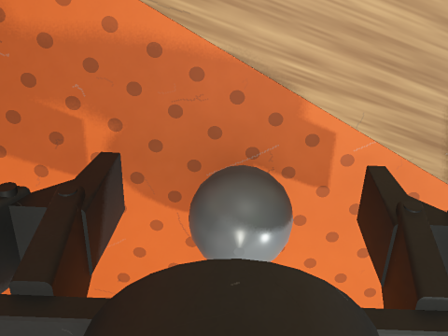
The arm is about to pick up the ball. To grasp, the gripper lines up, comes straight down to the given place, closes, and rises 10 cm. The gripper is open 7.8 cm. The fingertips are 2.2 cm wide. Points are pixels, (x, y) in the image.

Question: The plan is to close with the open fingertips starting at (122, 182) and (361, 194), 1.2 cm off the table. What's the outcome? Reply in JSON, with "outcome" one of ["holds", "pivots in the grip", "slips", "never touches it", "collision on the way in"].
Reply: {"outcome": "holds"}
